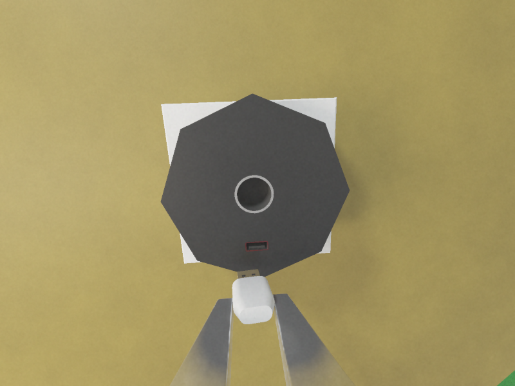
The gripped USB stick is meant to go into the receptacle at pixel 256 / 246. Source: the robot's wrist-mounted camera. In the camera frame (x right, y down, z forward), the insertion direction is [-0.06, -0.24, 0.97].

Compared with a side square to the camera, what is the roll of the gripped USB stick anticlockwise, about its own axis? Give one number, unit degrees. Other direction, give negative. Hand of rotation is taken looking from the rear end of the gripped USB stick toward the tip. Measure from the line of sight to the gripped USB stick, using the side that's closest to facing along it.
-7

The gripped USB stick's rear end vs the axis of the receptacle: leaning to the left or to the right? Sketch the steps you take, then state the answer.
Tip at (247, 273)
30 mm back along its center line: (254, 308)
If it were straight, that would be at (249, 316)
The difference has a component of 6.2 px to the right
At about 2.35 px/mm, that's 6.2 / 2.35 = 2.6 mm
Its rear end leans asin(2.6 / 30) = 5° that way, so its tip points to the left
Final answer: Right

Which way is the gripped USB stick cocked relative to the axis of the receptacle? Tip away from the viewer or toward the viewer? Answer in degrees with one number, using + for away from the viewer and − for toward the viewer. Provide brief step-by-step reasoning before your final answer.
If it were straight, the gripped USB stick would be seen about 35° from end-on
It's seen about 28° from end-on
Its rear end leans 35 - 28 = 7° toward the viewer, so its tip points away from the viewer
Final answer: 7

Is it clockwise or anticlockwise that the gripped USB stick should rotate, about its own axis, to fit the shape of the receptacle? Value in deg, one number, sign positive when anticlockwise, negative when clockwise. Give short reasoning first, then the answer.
Across its tip, its midline runs from (237, 275) to (258, 272)
Matched to the receptacle, that would run from (237, 275) to (258, 272)
So it's rolled about 0°
Final answer: 0

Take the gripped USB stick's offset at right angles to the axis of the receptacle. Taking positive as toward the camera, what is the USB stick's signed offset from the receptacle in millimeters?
-12.6 mm
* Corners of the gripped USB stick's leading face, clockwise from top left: (236, 271), (258, 268), (258, 276), (237, 279)
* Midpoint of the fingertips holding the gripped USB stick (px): (253, 300)
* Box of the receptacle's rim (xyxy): [246, 241, 267, 250]
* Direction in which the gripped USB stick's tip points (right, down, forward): [-0.14, -0.12, 0.98]
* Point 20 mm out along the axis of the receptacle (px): (259, 265)
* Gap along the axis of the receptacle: 7.5 mm
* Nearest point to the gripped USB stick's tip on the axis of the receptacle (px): (257, 252)
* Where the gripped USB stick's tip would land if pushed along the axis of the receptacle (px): (247, 266)
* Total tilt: 8 degrees
